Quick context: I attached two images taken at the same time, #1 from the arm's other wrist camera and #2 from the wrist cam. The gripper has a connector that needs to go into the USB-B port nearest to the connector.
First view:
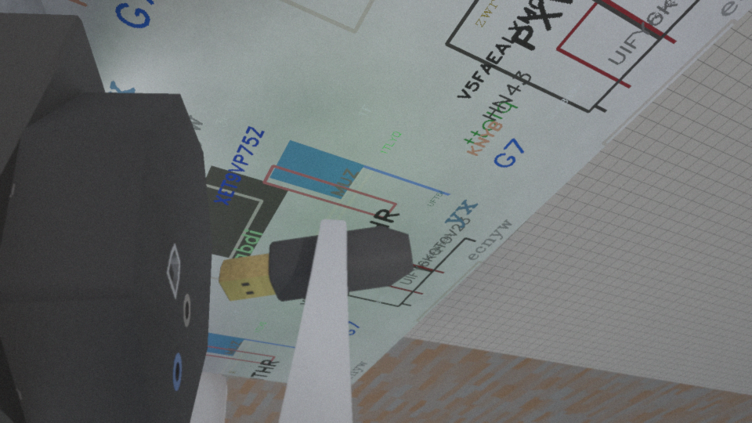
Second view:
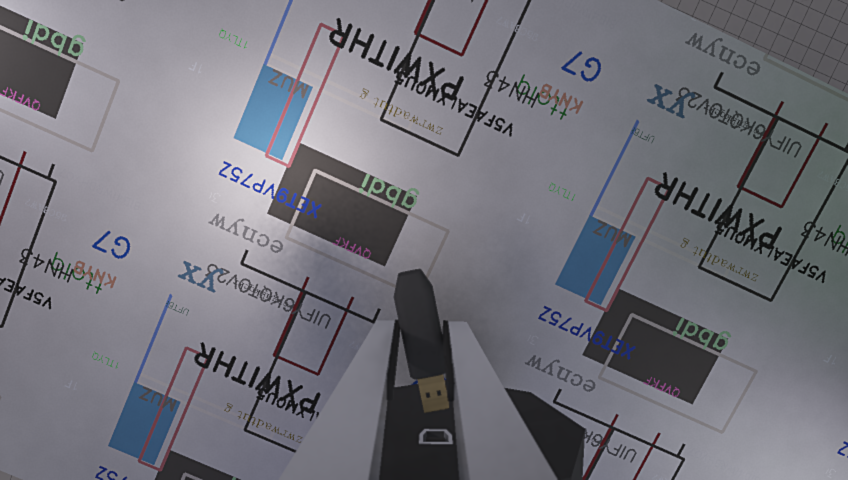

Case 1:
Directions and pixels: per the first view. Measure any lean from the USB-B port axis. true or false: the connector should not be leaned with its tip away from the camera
true

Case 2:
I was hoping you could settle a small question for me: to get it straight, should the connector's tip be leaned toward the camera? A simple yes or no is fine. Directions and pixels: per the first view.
Yes

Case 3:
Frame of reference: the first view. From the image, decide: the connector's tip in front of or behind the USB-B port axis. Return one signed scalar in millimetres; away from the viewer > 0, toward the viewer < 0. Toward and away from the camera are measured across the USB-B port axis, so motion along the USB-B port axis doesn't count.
-1.9

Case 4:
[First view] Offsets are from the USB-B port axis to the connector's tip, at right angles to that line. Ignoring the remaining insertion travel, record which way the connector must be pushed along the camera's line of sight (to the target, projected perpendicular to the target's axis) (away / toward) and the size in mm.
Away, 1.9 mm

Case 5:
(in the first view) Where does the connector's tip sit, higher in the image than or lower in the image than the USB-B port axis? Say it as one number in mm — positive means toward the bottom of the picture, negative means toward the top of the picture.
+2.7

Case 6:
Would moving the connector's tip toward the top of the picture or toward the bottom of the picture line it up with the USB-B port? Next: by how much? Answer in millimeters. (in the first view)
2.7 mm up
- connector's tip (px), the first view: (225,279)
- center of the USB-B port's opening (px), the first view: (174,269)
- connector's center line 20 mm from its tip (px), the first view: (308,267)
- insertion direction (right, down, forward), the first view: [-0.99, 0.01, -0.13]
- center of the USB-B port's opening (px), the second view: (435,436)
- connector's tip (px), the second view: (436,405)
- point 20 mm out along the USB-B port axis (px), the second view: (436,378)
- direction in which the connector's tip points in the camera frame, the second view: [0.19, 0.97, 0.14]
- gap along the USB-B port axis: 12.0 mm
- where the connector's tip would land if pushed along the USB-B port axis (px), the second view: (436,441)
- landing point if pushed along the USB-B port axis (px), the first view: (172,280)
